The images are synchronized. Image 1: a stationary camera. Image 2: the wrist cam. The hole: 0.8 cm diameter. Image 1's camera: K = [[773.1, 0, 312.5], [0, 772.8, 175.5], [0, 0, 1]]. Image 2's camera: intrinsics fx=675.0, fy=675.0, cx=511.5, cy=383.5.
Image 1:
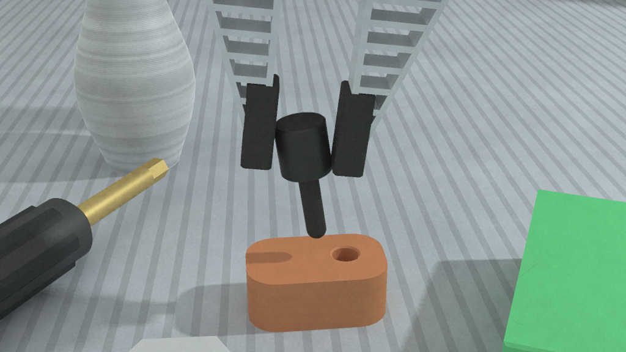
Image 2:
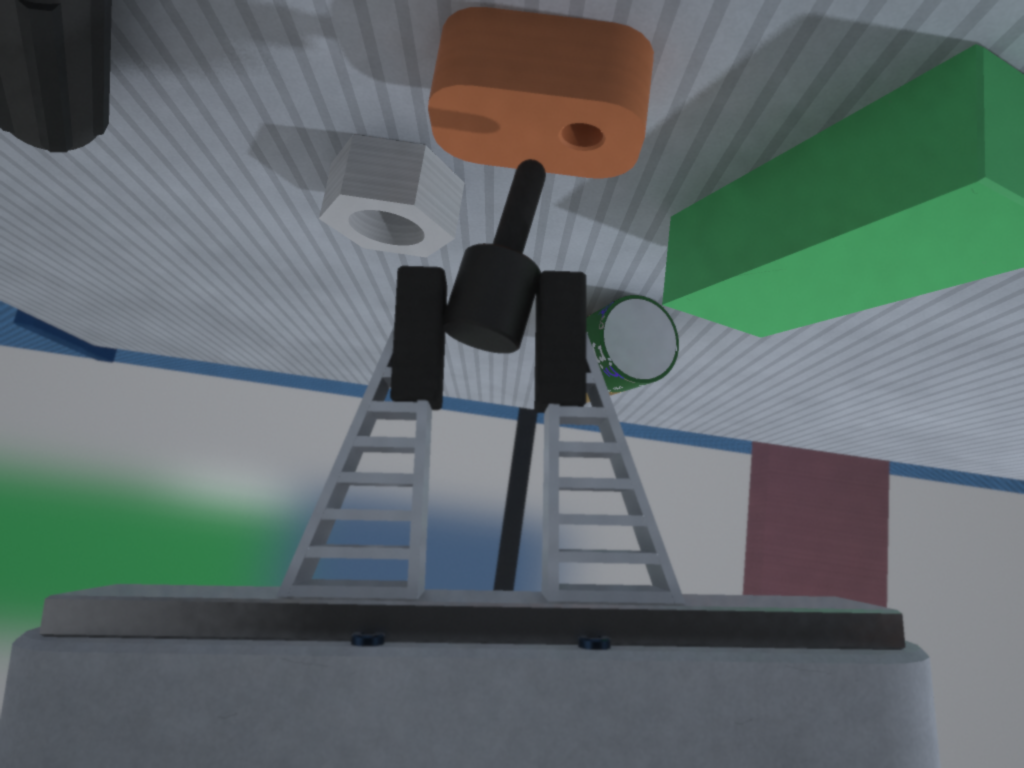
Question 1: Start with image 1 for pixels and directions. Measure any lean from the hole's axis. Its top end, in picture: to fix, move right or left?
right

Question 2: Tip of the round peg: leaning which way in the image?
Right

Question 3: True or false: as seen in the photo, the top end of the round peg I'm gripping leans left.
True

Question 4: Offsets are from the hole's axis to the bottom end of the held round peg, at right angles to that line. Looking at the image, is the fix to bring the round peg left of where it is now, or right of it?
The fix is to bring it right.

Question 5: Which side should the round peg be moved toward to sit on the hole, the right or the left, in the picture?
right

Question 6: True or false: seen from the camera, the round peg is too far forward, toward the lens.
True

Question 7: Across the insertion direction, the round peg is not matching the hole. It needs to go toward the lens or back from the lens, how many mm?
Back from the lens, 1.4 mm.
